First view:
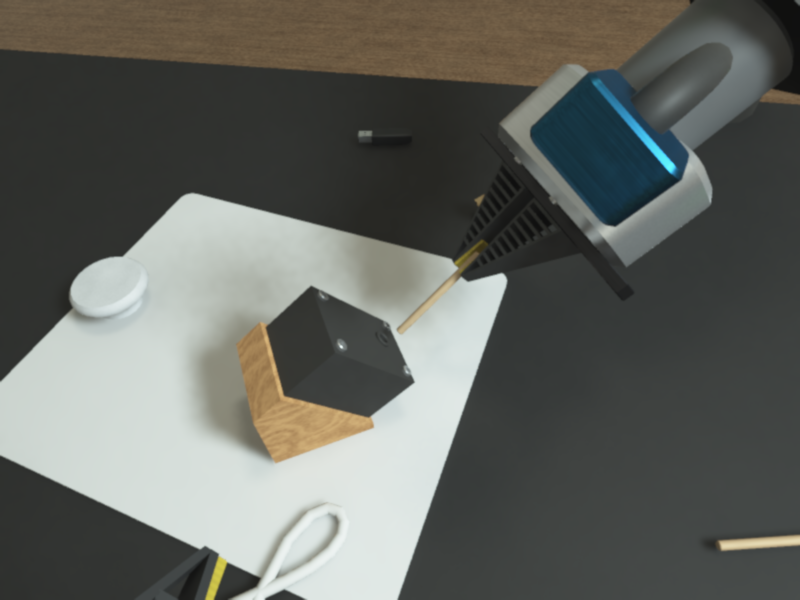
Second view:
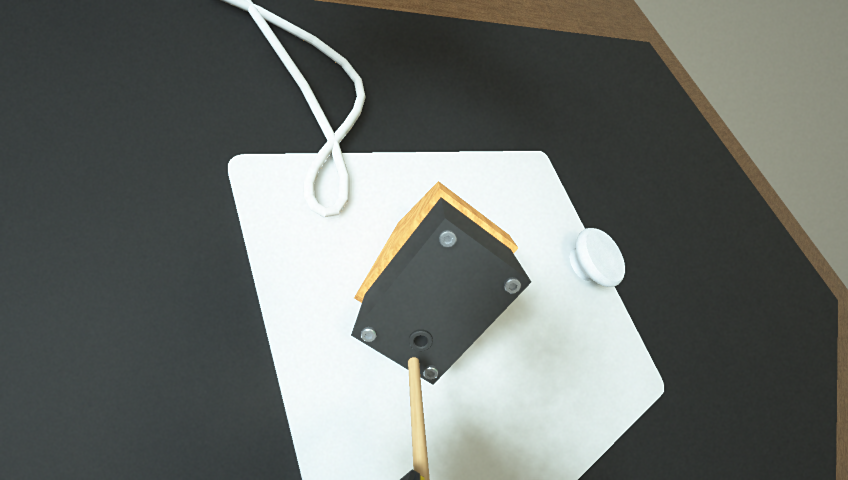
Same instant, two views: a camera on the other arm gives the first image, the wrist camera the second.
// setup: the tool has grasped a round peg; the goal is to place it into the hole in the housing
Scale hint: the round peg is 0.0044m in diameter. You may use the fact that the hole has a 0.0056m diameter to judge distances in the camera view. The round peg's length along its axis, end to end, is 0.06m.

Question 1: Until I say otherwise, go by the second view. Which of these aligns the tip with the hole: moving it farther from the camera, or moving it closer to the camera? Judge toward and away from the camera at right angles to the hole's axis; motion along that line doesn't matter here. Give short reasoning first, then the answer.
The second view: tip at (413, 360), hole at (420, 341)
The first view: tip at (399, 332), hole at (383, 337)
Let g be the gap along the axis, d the offset away from the second view's camera, and s the offset to the right in the second view
s ≈ -2.7 mm
In the second view it looks 7.2 mm out along the axis: 0.6 g + 0.8 d + 0.01 s = 7.2
In the first view it looks 8.3 mm out along the axis: 0.93 g + 0.37 d + 0.01 s = 8.3
Solving: g = 7.6 mm, d = 3.3 mm
Answer: Closer
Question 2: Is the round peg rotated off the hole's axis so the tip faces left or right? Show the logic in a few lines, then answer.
Tip at (413, 360)
30 mm back along its center line: (418, 430)
If it were straight, that would be at (410, 425)
The difference has a component of 8.1 px right
At about 3.19 px/mm, that's 8.1 / 3.19 = 2.5 mm
Its back end leans asin(2.5 / 30) = 5° that way, so its tip points left
Answer: Left
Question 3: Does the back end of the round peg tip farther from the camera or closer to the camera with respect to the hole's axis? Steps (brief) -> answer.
If it were straight, the round peg would be seen about 39° from end-on
It's seen about 44° from end-on
Its back end leans 44 - 39 = 5° farther from the camera, so its tip points closer to the camera
Answer: Farther
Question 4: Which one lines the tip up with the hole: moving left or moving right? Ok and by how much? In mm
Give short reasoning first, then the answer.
Tip at (413, 360), hole at (420, 341)
Gap along the axis ≈ 7.6 mm
Pushed straight in, it lands at (414, 348)
Its miss has a component of 6.5 px left
Scale that way ≈ 2.42 px/mm
Offset = 6.5 / 2.42 = 2.7 mm
Answer: 2.7 mm right
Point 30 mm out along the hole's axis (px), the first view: (425, 303)
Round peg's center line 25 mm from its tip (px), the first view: (431, 300)
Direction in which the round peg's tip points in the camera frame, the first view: [-0.69, 0.69, 0.23]
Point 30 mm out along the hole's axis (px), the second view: (419, 398)
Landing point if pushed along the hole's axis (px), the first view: (388, 340)
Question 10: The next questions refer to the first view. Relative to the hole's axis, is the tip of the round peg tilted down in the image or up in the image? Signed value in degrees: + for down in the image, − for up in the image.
5
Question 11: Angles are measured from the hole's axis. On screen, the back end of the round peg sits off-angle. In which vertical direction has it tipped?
Up
